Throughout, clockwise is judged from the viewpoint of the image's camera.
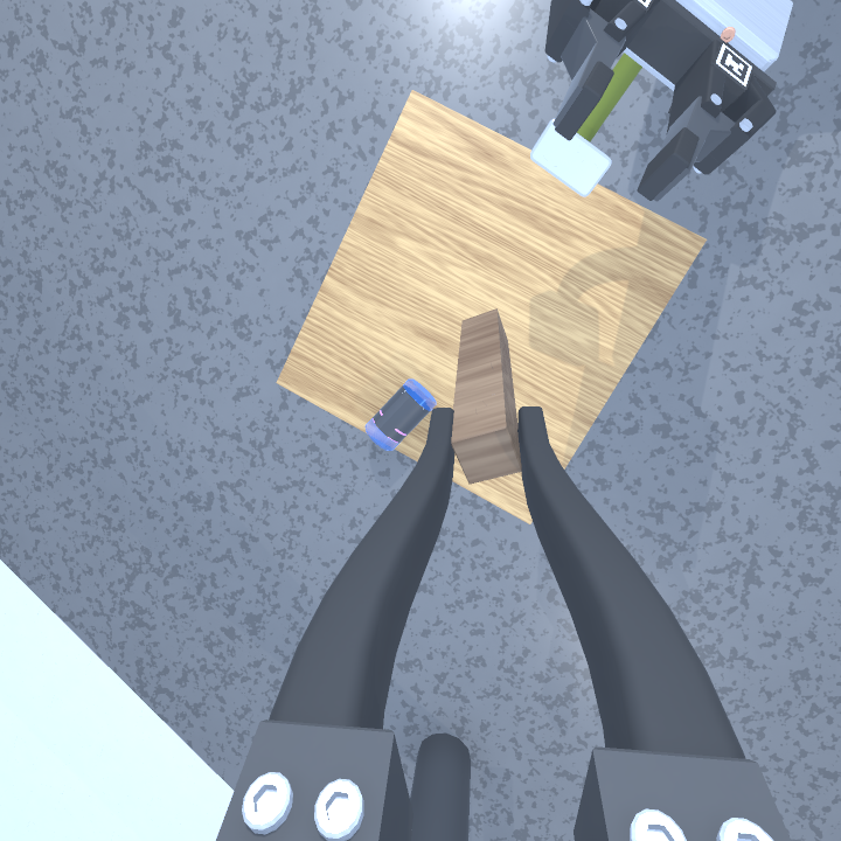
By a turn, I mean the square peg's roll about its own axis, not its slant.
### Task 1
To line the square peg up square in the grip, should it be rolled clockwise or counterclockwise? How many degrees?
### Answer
Clockwise, 17.7°
